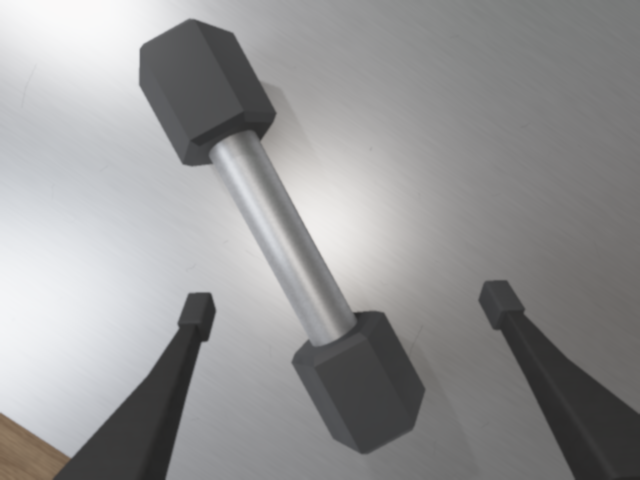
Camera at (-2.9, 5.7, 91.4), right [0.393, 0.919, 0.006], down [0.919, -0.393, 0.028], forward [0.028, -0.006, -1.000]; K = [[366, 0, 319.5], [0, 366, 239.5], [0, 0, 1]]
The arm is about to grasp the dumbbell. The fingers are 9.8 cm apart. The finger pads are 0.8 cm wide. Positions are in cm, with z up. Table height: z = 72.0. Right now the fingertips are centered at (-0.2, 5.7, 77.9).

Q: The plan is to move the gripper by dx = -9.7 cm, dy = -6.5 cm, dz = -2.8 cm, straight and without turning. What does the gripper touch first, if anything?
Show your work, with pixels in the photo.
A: Path of the gripper's tip: (347, 296) to (118, 140)
Height above the table: 5.9 cm to 3.1 cm
After 10.9 cm, a finger hits the dumbbell at (254, 160).
Answer: The dumbbell

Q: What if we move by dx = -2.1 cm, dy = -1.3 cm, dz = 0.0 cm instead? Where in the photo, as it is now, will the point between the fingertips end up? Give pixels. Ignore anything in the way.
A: (293, 256)

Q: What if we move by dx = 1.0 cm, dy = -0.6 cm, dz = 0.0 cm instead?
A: (344, 326)

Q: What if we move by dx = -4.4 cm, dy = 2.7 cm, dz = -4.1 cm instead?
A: (355, 174)

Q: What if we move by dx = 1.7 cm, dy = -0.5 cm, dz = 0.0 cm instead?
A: (351, 343)

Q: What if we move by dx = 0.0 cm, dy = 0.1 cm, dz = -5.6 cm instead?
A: (340, 276)

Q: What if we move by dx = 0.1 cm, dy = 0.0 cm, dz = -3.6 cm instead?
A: (341, 283)

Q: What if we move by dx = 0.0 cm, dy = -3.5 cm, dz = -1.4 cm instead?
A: (265, 323)

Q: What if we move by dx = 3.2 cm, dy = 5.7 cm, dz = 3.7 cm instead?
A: (600, 346)
